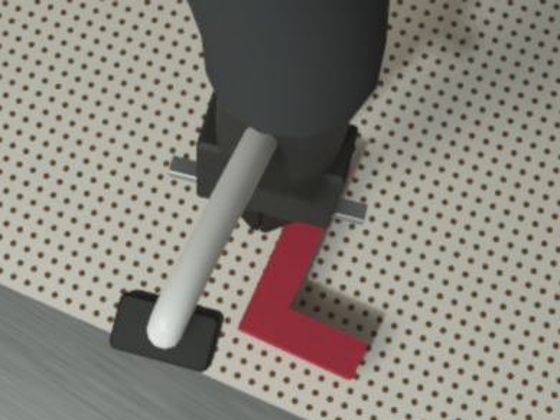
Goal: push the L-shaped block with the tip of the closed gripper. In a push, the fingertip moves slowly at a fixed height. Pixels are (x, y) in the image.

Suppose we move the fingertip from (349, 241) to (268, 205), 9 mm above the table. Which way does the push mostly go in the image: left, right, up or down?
left

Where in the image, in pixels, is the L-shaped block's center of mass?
(301, 277)

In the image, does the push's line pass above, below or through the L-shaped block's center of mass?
Above it

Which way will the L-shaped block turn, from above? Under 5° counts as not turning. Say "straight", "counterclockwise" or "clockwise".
counterclockwise
